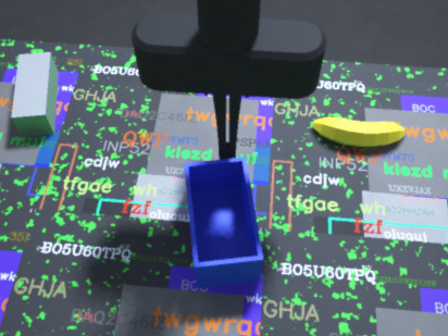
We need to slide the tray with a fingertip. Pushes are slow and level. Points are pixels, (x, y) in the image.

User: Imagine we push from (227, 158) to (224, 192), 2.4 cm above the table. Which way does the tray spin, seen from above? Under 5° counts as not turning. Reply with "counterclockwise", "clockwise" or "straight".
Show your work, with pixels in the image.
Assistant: In the image, it goes mostly down.
The center of mass is at (221, 223).
The push's line passes through the center of mass.
Pushing down, through the center of mass, slides it with almost no turn.
Answer: straight
